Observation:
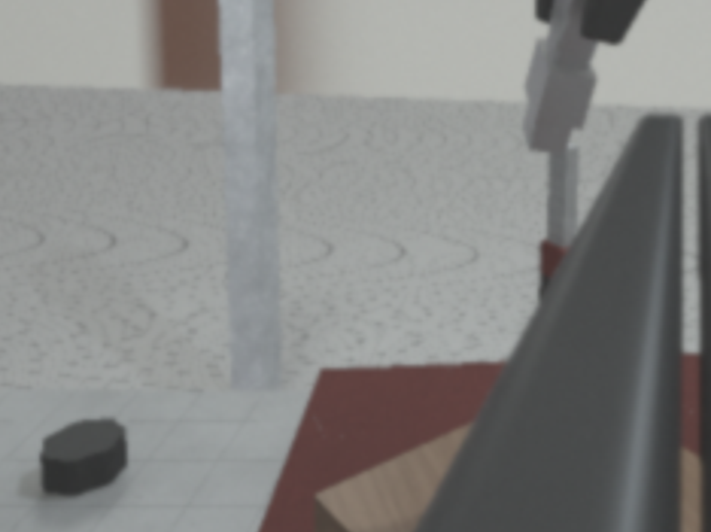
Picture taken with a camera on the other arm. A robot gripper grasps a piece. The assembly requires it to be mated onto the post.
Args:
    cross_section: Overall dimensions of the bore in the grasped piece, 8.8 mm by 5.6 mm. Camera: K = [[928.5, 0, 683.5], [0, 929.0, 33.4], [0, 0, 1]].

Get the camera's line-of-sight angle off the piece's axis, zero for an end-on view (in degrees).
61.8°
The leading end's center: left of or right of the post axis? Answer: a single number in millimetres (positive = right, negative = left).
-6.2
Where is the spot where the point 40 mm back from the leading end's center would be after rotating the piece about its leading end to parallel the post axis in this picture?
(547, 5)
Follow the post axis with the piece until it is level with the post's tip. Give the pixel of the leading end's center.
(543, 148)
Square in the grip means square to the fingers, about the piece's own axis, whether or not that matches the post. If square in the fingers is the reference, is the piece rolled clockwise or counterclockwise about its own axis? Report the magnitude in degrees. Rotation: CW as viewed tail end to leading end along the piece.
Unclear from this view: somewhere between 24.0° clockwise and 5.0° counterclockwise. A closer look or another angle would help.
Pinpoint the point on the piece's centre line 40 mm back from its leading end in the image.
(578, 17)
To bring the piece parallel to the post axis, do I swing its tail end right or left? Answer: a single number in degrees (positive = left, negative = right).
12.5
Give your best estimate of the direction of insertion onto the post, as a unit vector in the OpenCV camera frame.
[-0.05, 0.98, 0.17]
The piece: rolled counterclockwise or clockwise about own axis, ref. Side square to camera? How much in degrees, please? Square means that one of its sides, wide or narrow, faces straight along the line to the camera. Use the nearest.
Unclear from this view: probably between 5.0° counterclockwise and 34.0° counterclockwise. I'd look again from closer, or from another side.
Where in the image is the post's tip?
(564, 144)
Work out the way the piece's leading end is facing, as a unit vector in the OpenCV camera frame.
[-0.29, 0.90, 0.33]
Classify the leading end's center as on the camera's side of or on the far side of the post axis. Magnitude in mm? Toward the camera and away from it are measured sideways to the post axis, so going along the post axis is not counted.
Unclear from this view: somewhere between 12.0 mm to the camera's side and 1.0 mm to the far side. I'd look again from closer, or from another side.
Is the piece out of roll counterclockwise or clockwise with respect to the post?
clockwise
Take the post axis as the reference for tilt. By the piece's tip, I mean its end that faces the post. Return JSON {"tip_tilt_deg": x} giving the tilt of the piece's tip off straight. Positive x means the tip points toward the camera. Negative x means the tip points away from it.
{"tip_tilt_deg": -12.4}
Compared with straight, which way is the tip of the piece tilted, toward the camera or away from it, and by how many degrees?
Away from the camera, 12.4°
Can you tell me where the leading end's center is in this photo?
(543, 139)
